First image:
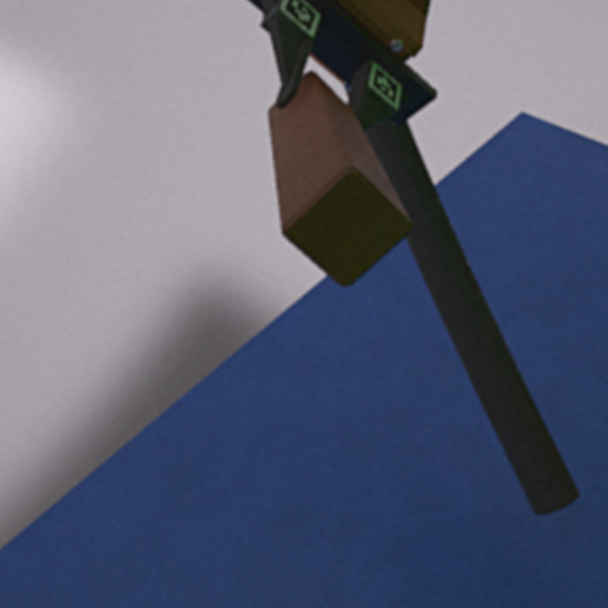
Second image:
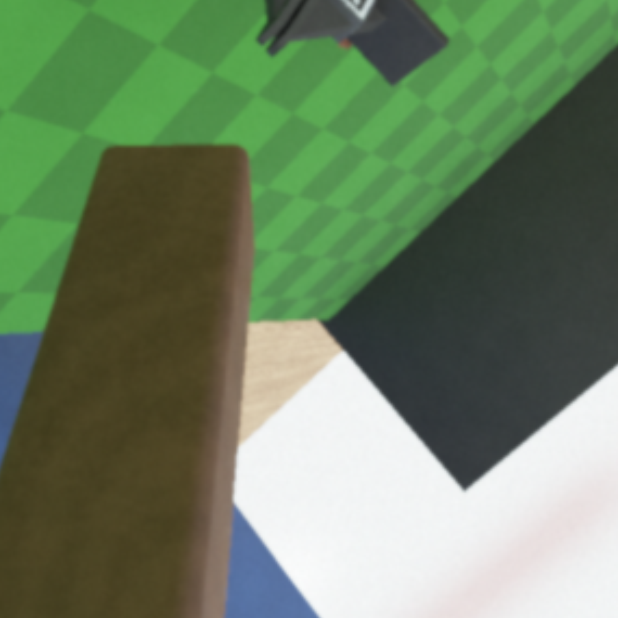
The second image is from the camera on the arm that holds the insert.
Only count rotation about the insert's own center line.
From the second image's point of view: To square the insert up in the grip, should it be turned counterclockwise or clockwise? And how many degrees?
Clockwise, 6 deg

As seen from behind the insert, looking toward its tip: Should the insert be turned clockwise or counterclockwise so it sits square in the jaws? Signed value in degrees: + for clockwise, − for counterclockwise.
6

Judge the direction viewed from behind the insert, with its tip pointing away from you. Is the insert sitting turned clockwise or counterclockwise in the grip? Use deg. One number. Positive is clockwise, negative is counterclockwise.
-6
